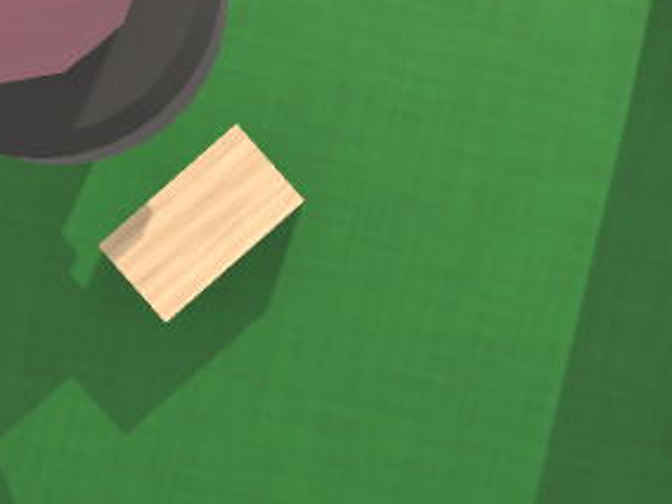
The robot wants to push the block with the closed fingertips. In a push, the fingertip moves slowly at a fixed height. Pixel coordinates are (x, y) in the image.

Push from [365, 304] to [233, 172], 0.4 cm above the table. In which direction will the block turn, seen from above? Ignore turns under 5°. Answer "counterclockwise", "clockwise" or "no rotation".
counterclockwise
